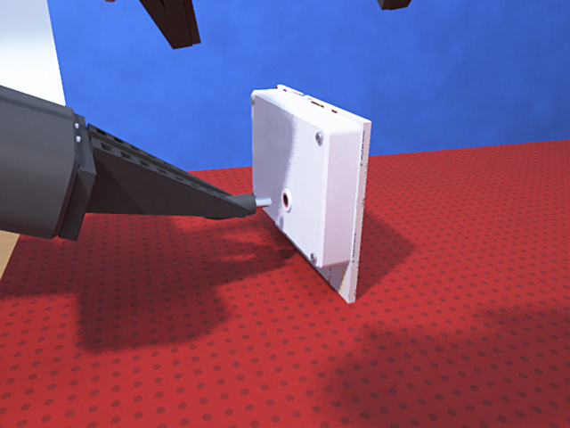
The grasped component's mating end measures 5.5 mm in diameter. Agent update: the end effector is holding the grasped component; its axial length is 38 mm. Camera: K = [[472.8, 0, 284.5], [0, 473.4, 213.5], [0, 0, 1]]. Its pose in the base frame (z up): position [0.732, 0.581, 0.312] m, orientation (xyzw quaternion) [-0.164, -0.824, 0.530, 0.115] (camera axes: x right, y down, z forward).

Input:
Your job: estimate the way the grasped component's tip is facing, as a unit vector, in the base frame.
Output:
[-0.99, -0.10, -0.04]
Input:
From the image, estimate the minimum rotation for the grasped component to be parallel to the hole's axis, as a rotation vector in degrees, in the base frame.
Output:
[0, 2, -6]
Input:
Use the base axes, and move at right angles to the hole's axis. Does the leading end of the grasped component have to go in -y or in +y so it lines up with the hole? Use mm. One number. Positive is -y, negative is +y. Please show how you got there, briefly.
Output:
Move down in the image ≈ 0.6 mm, along [0.00, 0.41, -0.91]
Move away from the camera ≈ -0.2 mm, along [0.00, -0.91, -0.41]
y: 0.6 × 0.41 + -0.2 × -0.91 = 0.4 mm
=> -0.4
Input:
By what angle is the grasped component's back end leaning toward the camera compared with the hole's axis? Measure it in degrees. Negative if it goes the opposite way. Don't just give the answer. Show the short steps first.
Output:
If it were straight, the grasped component would be seen about 70° from end-on
It's seen about 64° from end-on
Its back end leans 70 - 64 = 6° toward the camera, so its tip points away from the camera
=> 6
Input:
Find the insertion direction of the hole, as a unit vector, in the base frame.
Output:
[-1.00, 0.00, 0.00]
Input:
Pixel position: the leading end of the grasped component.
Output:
(270,201)
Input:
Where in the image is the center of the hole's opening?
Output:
(285,200)
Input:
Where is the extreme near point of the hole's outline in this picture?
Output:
(287,199)
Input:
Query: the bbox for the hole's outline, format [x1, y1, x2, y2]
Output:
[283, 194, 287, 205]
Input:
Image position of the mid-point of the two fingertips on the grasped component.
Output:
(239,206)
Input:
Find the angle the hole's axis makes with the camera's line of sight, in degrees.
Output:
68°
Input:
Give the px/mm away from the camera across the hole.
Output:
0.7
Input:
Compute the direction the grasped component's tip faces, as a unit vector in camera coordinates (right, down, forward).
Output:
[0.88, -0.15, 0.46]
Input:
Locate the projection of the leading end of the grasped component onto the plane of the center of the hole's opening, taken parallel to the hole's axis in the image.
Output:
(285,198)
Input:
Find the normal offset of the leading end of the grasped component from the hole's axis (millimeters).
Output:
0.7 mm
